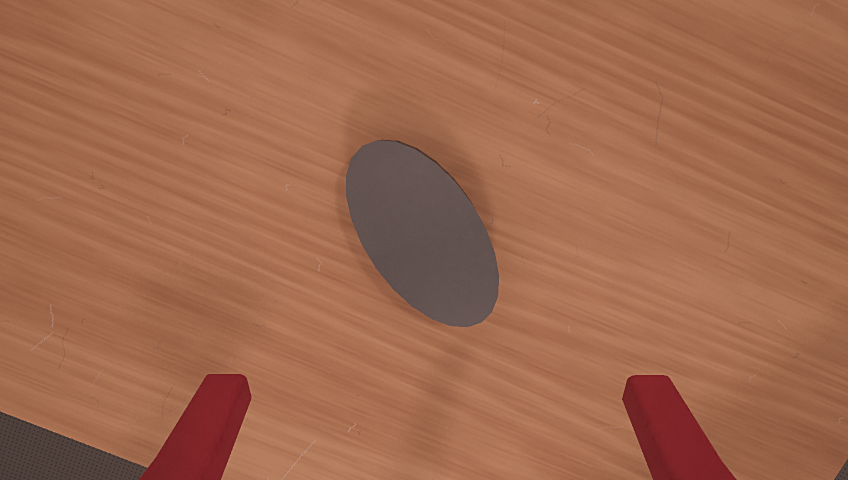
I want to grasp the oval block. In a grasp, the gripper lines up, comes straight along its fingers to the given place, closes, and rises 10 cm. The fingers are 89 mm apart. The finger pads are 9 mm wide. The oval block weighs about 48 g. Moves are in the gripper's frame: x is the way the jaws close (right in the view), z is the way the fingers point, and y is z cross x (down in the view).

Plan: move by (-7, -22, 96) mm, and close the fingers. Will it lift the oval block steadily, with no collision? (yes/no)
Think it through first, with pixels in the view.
Open fingertips: (297, 149) and (537, 148)
Their height above the table: 19 mm
Way in: clear.
The fingers overlap it by 1 mm from their tips.
They meet a corner or a slope.
That's too steep for friction to hold.
Answer: no

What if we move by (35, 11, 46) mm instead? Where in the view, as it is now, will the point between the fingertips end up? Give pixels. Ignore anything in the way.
(545, 303)

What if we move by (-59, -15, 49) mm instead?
(241, 230)

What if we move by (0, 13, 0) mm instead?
(435, 425)
